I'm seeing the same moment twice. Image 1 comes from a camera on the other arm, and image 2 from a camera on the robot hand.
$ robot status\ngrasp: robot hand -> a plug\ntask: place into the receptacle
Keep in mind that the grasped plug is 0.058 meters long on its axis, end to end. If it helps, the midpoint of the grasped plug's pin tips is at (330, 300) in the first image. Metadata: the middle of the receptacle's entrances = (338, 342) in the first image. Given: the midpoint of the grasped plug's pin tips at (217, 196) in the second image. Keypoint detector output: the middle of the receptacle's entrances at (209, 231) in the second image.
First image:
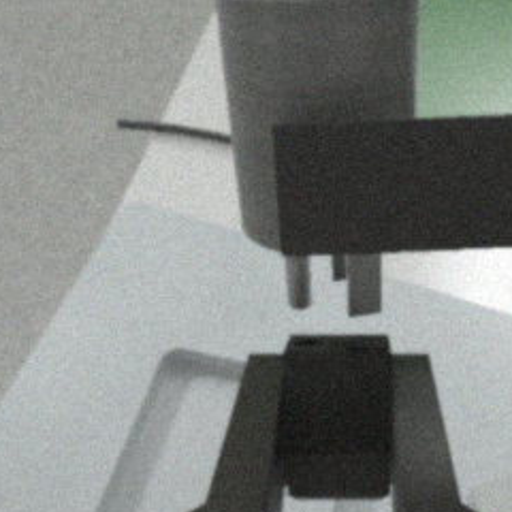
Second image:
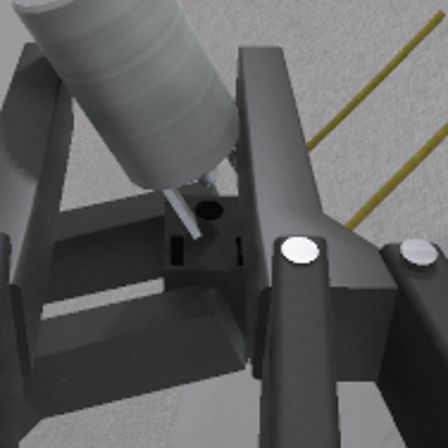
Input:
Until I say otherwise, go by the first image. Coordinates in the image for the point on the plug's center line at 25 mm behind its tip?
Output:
(325, 180)

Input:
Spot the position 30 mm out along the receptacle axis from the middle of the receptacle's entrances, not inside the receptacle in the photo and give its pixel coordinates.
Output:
(337, 182)

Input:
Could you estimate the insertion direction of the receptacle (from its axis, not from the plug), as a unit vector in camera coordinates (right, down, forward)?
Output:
[0.00, 0.96, 0.27]

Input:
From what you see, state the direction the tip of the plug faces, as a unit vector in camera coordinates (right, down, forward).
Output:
[0.01, 0.74, 0.67]

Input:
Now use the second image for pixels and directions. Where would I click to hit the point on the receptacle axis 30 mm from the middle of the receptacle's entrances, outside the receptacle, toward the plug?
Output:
(215, 111)

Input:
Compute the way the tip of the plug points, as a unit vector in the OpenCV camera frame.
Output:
[0.42, 0.72, 0.55]

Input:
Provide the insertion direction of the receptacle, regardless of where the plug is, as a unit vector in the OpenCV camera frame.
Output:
[-0.02, 0.79, 0.61]

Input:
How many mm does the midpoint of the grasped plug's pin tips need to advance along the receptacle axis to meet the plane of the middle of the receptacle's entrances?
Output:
8 mm

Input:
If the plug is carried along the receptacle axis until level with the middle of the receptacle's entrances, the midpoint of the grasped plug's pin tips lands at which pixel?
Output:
(215, 225)

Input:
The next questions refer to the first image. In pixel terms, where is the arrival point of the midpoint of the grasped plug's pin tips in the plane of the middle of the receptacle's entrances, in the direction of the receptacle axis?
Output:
(330, 341)

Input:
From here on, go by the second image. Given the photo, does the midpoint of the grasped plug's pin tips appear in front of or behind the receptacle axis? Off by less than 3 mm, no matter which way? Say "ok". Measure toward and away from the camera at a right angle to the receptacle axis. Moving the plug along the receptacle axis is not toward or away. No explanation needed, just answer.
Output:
ok

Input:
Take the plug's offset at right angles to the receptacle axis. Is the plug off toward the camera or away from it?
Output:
away

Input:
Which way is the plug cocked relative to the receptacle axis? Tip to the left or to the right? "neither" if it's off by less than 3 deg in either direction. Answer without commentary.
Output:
right

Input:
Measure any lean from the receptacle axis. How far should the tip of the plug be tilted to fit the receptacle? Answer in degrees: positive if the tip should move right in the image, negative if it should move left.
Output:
-26°

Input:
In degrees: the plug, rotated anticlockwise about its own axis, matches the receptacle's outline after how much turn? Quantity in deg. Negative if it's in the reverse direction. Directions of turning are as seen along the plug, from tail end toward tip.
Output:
-15

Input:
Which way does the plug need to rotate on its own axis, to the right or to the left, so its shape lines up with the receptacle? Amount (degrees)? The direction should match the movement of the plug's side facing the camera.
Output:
15 deg left

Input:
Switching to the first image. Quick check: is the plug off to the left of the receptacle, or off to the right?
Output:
It's off to the left.

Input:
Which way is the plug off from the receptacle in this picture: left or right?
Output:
left
